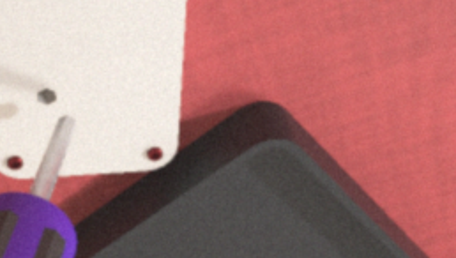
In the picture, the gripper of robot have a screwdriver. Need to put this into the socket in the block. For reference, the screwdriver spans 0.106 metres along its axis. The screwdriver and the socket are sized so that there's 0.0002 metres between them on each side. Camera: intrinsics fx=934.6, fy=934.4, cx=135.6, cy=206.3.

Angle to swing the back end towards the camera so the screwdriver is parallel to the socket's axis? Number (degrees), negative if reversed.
-7

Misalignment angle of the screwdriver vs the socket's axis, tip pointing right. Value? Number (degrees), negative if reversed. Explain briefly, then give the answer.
Tip at (67, 122)
30 mm back along its center line: (36, 201)
If it were straight, that would be at (77, 215)
The difference has a component of 39.0 px left
At about 5.1 px/mm, that's 39.0 / 5.1 = 7.6 mm
Its back end leans asin(7.6 / 30) = 15° that way, so its tip points right
Final answer: 15

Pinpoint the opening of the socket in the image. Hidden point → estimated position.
(46, 96)

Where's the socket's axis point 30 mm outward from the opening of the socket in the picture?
(54, 184)

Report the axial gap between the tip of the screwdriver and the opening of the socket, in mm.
9.1 mm

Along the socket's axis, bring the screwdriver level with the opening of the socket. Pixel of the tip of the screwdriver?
(64, 97)

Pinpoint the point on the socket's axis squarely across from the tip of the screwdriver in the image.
(48, 121)

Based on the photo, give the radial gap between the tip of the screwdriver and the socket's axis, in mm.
4.2 mm
